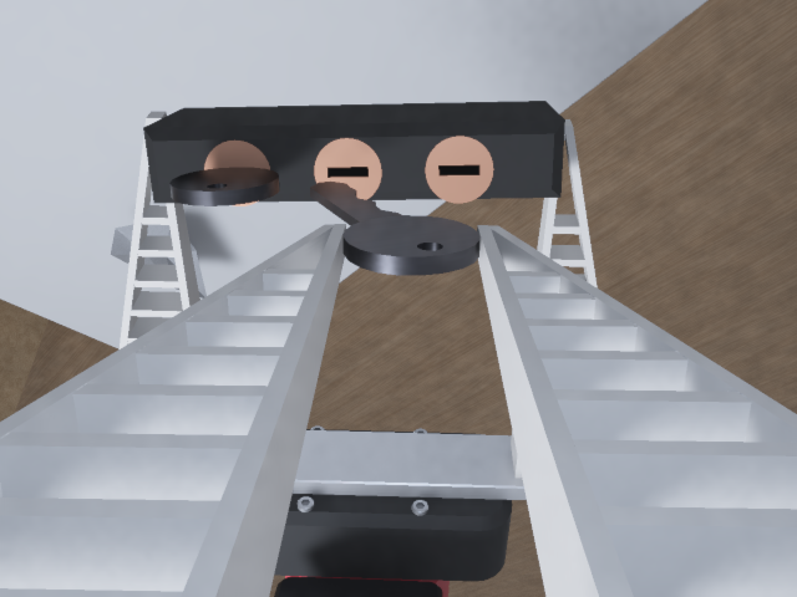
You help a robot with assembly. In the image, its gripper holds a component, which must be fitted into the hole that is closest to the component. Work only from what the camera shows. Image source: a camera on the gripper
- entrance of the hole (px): (347, 172)
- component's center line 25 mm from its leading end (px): (374, 218)
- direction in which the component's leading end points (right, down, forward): [-0.42, -0.35, 0.84]
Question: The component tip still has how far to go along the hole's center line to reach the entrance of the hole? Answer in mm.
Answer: Can't tell exactly when looking along the axis: about 6 to 24 mm. A look from the side would help.
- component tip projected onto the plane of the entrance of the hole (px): (331, 174)
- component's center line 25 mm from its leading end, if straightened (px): (307, 220)
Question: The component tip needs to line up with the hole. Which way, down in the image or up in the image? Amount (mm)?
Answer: up, 0.6 mm
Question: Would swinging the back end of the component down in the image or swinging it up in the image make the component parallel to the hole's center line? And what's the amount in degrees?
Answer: up, 1°
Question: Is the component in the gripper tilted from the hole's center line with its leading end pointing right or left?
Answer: left
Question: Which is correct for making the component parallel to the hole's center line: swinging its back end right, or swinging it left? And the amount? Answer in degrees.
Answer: left, 27°
